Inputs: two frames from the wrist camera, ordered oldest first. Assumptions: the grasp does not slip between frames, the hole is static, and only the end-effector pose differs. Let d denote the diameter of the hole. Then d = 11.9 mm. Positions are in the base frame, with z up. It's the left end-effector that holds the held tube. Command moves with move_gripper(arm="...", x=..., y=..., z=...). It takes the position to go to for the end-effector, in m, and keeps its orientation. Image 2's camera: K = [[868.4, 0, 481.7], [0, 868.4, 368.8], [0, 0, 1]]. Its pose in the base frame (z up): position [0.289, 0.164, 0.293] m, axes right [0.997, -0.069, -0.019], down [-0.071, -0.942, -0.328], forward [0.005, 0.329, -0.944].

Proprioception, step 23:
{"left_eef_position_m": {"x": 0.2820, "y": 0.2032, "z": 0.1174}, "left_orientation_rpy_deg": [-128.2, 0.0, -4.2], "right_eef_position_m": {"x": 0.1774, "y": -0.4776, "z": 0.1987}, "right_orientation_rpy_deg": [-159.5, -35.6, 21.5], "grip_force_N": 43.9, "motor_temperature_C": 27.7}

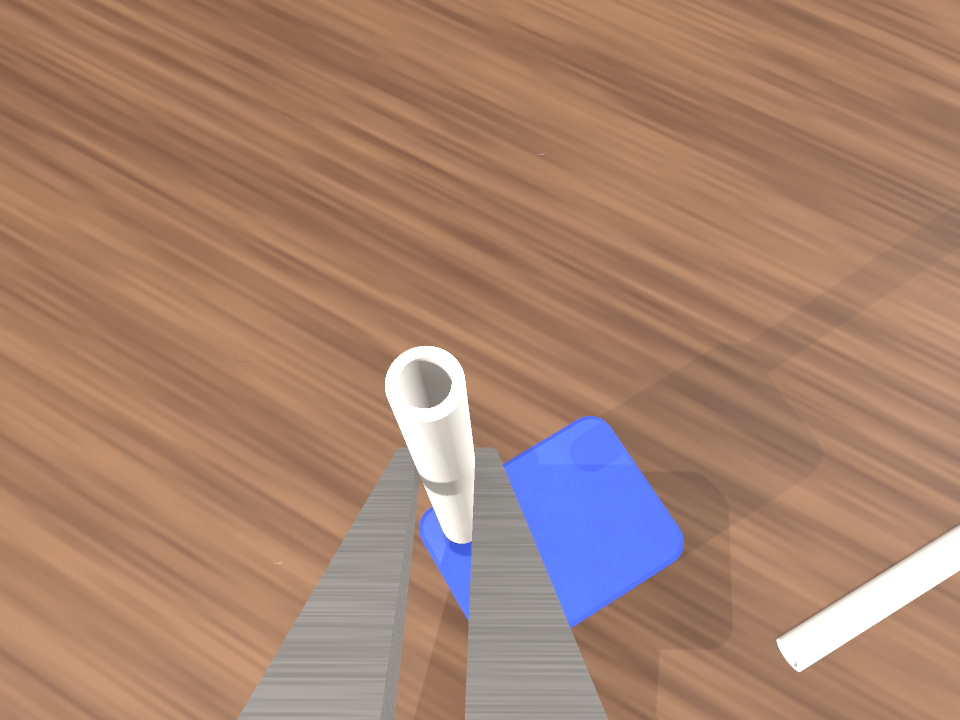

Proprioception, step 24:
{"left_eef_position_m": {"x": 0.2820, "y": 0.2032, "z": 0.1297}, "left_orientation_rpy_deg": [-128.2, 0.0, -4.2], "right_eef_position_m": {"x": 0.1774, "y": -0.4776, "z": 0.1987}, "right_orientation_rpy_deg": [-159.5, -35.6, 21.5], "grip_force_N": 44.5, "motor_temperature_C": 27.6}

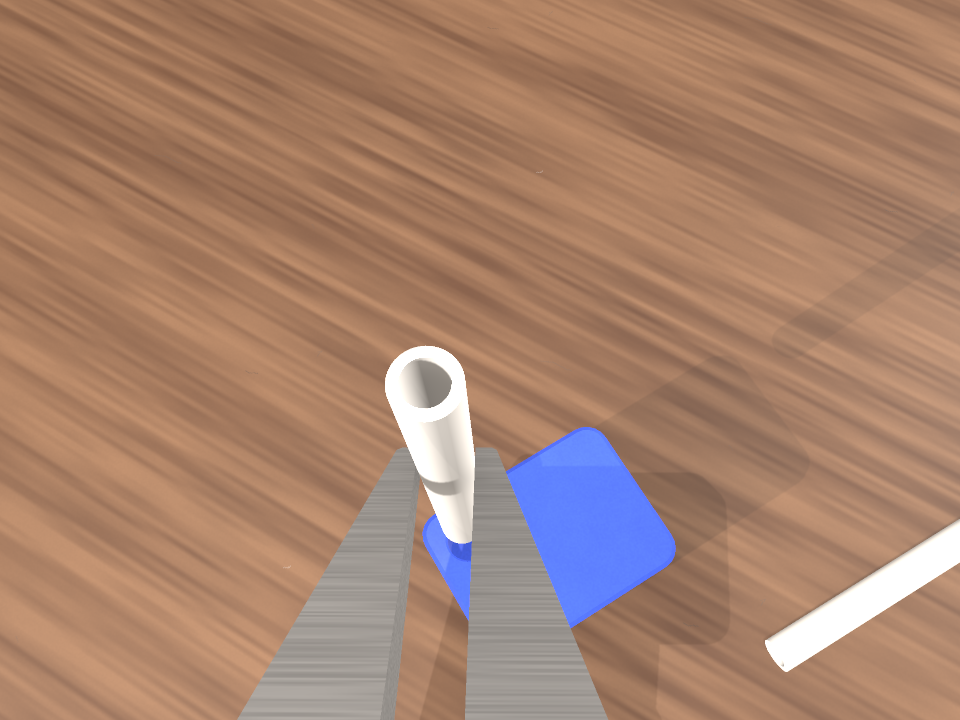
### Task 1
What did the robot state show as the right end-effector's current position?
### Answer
{"x": 0.1774, "y": -0.4776, "z": 0.1987}

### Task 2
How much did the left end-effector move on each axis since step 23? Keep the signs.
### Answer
{"x": 0.0000, "y": 0.0000, "z": 0.0123}

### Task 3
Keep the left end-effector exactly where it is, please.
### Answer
move_gripper(arm="left", x=0.2820, y=0.2032, z=0.1297)
